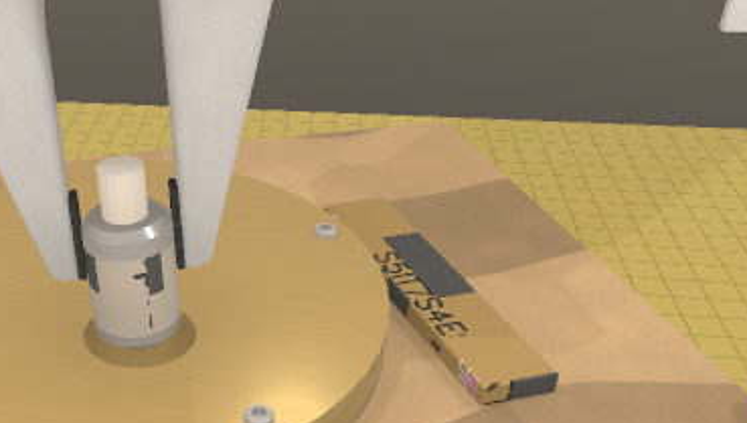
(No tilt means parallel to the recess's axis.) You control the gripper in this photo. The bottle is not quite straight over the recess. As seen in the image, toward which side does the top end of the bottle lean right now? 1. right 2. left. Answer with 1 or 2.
2
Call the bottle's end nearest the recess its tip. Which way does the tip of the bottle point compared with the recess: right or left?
Right
